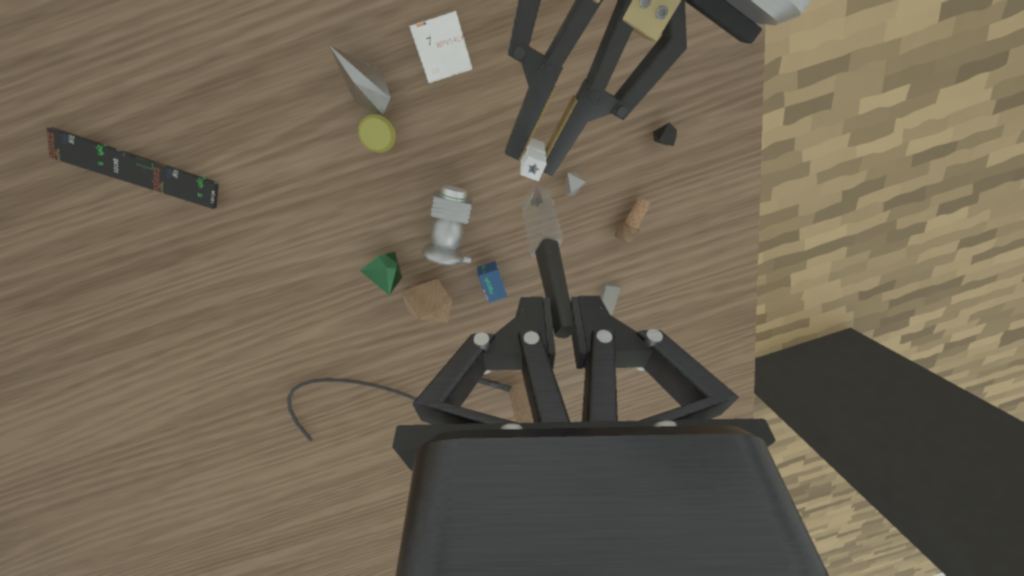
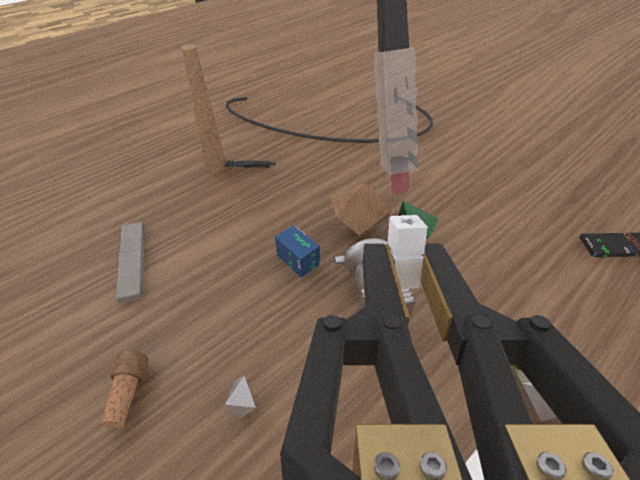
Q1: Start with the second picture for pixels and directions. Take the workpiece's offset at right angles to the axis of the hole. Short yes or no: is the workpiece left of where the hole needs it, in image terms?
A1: Yes
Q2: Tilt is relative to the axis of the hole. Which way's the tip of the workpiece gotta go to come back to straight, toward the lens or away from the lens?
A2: Toward
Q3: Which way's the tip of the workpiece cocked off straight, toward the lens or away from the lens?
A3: Away
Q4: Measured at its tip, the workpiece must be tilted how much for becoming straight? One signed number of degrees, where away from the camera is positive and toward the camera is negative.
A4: -2°
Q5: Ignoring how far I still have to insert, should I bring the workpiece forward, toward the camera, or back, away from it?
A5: I should bring it forward.
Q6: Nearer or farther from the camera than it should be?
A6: farther
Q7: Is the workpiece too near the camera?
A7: No
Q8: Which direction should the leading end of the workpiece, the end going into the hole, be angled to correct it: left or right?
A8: left
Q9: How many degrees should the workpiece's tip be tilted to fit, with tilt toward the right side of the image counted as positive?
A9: -7°
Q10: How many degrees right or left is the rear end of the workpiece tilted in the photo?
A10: 7° left.
